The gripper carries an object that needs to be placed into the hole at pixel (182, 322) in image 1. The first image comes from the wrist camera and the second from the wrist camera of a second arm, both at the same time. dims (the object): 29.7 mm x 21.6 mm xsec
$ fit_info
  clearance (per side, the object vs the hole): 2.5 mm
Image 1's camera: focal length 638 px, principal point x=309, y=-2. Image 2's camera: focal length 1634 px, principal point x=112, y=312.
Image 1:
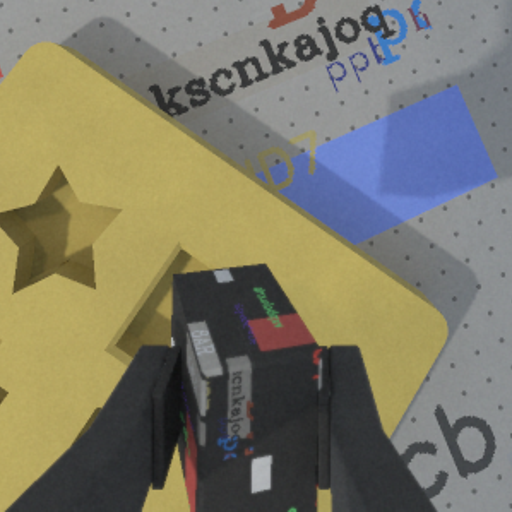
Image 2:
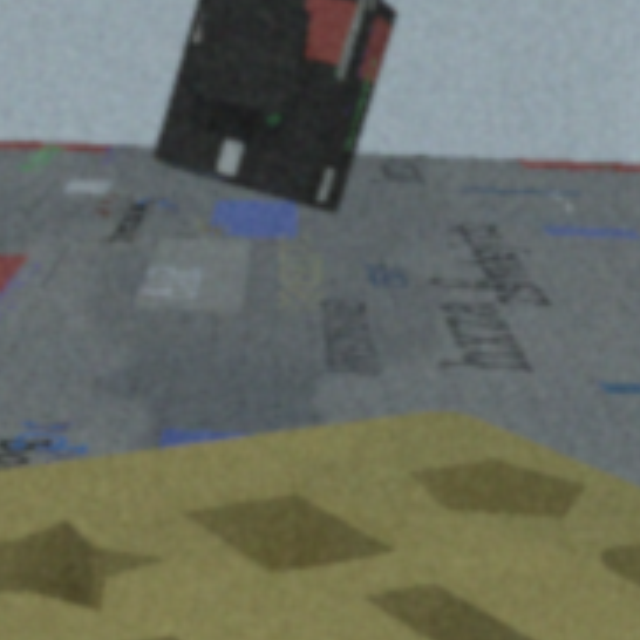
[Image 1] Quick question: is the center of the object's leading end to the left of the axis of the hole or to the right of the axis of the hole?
right
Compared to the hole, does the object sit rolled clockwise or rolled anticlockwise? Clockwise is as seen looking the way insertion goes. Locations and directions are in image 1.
anticlockwise
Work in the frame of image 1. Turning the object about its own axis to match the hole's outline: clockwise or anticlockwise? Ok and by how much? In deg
clockwise, 35°
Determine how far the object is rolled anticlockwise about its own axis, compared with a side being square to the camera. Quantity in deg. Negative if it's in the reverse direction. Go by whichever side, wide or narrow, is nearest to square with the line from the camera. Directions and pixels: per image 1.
-21
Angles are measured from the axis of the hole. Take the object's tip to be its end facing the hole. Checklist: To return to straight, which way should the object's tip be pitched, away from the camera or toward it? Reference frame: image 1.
The tip should be pitched 7° away from the camera.
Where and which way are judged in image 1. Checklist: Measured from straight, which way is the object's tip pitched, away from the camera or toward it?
The tip is pitched 7° toward the camera.
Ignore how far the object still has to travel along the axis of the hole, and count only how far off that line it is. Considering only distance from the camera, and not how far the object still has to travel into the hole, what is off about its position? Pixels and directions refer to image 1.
It is too close to the camera
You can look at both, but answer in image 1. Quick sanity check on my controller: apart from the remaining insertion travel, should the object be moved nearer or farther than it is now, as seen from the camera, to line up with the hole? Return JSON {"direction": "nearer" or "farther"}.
{"direction": "farther"}
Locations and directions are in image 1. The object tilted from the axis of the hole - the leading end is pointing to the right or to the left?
left
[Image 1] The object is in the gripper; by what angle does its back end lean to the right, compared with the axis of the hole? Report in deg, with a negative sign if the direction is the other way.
15
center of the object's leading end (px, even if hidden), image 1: x=218, y=331
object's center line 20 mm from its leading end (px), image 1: x=237, y=382
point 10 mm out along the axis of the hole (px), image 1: x=179, y=334
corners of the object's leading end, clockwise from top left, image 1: x=175, y=275, x=261, y=265, x=258, y=383, x=172, y=399
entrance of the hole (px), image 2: x=287, y=523
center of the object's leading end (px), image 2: x=245, y=188
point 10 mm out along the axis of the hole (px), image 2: x=290, y=470
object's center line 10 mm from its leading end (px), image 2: x=260, y=136
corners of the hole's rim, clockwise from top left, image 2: x=177, y=502, x=297, y=484, x=405, y=544, x=277, y=568
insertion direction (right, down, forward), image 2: [-0.02, 0.97, 0.23]
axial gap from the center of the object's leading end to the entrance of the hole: 57.7 mm
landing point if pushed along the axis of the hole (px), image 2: x=232, y=486
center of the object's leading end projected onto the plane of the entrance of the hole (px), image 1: x=225, y=264
